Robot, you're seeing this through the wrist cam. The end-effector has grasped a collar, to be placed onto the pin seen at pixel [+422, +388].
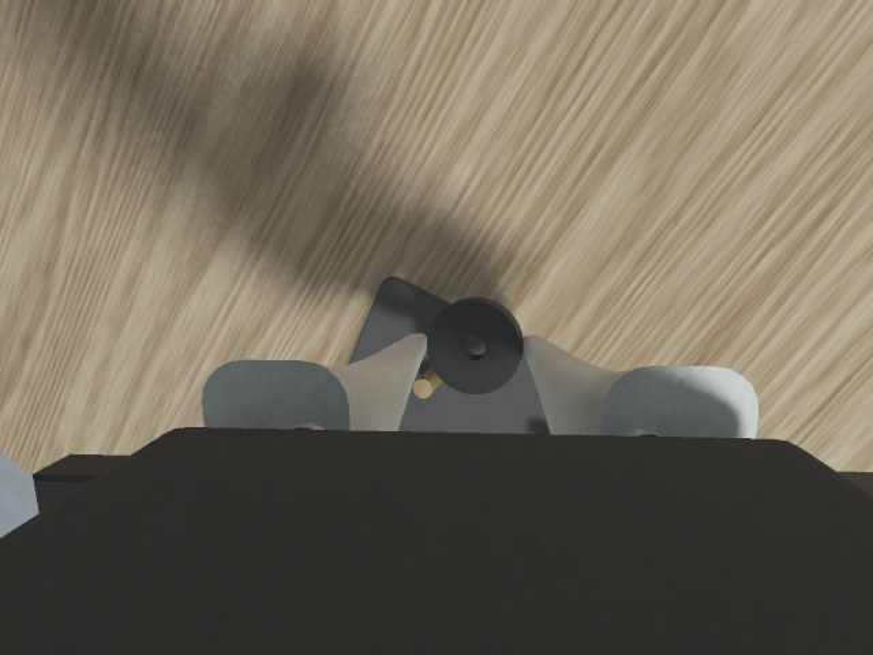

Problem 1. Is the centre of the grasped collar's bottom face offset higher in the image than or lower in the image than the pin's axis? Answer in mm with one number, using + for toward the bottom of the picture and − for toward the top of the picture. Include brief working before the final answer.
Leading end at [477, 342], pin at [422, 388]
Gap along the axis ≈ 3.9 mm
Pushed straight on, it lands at [479, 340]
Its miss has a component of 51.9 px toward the top of the picture
Scale that way ≈ 3.12 px/mm
Offset = 51.9 / 3.12 = 16.6 mm
=> -16.6
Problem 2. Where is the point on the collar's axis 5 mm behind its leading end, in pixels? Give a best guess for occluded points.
[473, 346]
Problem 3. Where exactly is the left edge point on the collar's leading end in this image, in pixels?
[433, 340]
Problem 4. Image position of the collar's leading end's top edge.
[477, 296]
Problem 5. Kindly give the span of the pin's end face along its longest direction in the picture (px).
20
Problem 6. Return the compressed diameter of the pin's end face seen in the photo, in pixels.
18
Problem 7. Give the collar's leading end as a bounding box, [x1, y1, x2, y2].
[433, 297, 523, 386]
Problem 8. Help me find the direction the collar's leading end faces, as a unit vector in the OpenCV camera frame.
[0.24, -0.22, 0.94]
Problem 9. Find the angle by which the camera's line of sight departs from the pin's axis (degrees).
24
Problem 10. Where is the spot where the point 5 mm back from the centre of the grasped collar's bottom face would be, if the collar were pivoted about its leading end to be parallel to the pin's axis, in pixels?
[474, 346]
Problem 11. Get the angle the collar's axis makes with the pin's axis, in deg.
2
